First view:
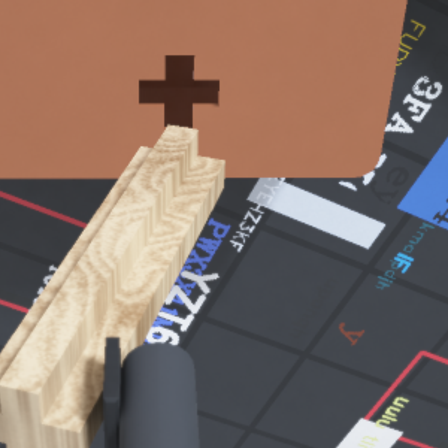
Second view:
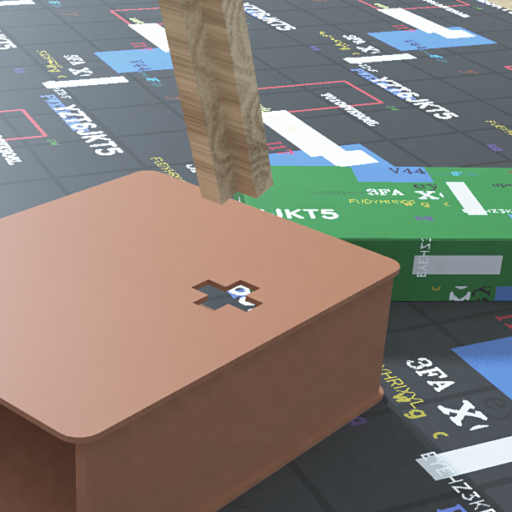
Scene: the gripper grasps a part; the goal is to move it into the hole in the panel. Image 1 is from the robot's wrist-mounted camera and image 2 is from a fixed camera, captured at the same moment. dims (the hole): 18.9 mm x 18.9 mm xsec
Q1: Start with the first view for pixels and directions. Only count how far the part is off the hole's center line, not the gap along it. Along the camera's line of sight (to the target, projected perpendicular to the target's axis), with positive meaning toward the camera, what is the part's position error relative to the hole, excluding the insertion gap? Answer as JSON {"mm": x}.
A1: {"mm": -1}
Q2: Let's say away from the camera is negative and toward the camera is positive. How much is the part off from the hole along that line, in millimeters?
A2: -1 mm
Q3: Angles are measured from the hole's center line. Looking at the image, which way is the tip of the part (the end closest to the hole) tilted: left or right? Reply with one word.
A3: right
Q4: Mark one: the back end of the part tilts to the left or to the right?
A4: left
